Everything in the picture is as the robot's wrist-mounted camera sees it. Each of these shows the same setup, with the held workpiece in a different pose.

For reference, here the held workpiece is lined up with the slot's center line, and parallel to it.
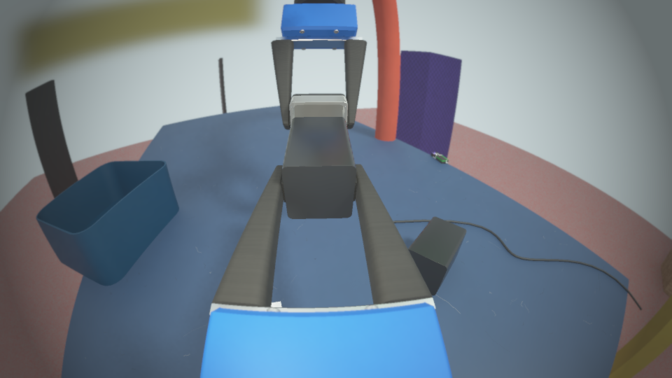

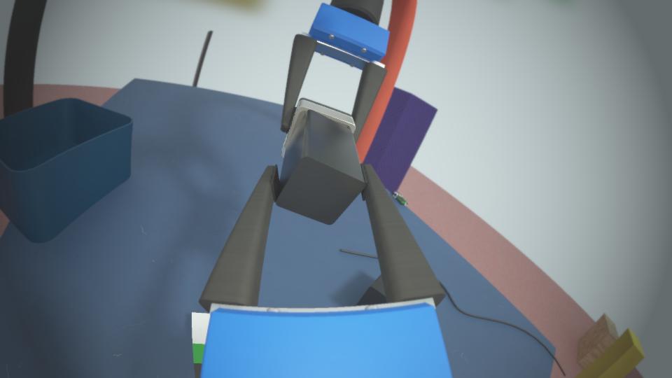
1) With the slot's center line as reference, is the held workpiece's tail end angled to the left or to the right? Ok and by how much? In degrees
1° left

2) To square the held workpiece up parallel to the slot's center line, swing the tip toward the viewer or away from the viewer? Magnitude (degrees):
2° away

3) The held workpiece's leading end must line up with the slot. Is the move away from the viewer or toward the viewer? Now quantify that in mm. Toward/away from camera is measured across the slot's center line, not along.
2.8 mm away

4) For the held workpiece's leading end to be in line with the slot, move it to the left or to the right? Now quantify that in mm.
1.1 mm left

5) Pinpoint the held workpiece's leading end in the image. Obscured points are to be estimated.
[318, 140]

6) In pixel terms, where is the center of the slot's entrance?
[317, 141]

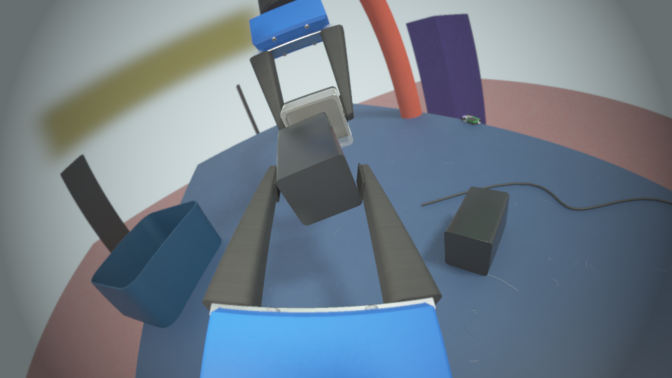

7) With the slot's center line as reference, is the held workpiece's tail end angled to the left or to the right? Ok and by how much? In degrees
7° right

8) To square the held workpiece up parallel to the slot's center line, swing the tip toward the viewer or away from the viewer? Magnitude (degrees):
2° toward

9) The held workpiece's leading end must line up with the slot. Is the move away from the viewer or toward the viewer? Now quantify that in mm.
6.4 mm toward

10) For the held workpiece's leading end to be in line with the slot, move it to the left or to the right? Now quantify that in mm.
5.2 mm right

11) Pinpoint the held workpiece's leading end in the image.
[311, 142]

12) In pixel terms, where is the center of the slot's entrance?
[317, 128]

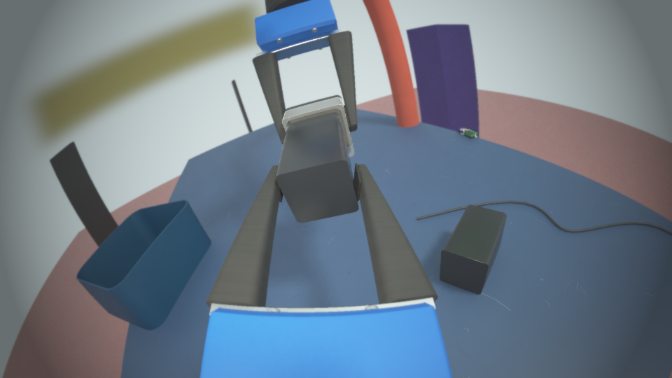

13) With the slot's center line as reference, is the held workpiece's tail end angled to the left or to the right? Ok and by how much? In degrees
0°

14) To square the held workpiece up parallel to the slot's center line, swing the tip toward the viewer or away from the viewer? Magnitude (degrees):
0°

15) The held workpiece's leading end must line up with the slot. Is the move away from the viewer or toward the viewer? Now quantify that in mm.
0.9 mm toward

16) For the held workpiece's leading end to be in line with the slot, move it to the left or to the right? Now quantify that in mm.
0.7 mm right

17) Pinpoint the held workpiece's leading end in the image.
[318, 140]

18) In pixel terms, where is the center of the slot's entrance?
[319, 138]

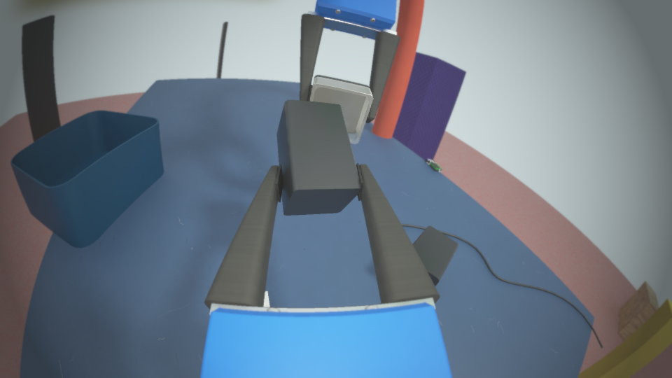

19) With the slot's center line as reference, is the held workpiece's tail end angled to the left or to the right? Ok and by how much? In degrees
11° right

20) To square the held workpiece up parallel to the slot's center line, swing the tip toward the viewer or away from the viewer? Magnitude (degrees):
22° away

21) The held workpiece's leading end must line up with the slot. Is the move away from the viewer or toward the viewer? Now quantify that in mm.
4.7 mm away

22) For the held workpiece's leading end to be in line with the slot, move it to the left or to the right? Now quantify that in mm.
23.3 mm right

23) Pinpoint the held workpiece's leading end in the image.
[307, 120]

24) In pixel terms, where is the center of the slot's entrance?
[337, 115]

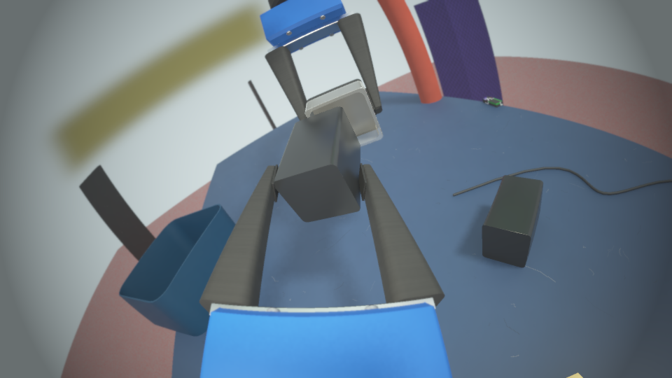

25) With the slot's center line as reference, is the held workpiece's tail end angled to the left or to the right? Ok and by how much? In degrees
7° left

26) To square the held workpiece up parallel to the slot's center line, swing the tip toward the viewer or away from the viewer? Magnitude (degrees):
3° away

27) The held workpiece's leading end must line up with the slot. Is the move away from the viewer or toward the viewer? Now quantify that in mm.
6.2 mm toward

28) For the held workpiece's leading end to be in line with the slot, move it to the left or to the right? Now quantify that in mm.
14.9 mm right

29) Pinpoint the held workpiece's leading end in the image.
[328, 135]

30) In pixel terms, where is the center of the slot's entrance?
[345, 124]

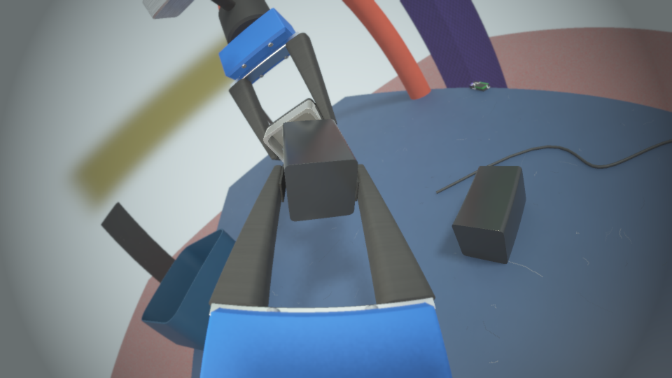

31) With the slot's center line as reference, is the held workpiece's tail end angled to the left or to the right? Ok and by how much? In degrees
7° right

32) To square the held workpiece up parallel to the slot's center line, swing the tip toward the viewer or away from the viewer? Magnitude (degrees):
5° toward

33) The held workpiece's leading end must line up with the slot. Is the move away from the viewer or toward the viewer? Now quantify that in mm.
3.6 mm away

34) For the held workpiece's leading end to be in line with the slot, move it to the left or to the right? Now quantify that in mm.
5.4 mm left

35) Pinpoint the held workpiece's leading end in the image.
[309, 144]

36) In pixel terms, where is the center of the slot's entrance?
[302, 144]

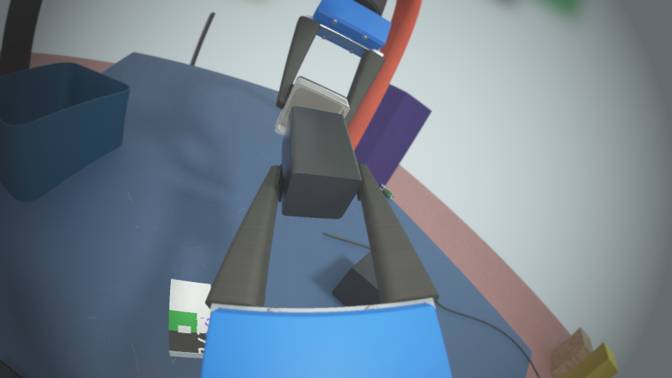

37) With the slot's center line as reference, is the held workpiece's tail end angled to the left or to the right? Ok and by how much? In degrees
6° right

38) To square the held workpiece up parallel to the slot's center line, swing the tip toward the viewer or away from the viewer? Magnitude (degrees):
10° away

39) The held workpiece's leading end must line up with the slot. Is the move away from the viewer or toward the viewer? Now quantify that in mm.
3.1 mm toward

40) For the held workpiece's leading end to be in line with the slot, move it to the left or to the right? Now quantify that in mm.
1.2 mm left

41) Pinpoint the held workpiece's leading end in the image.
[311, 131]

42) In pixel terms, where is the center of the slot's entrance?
[311, 119]
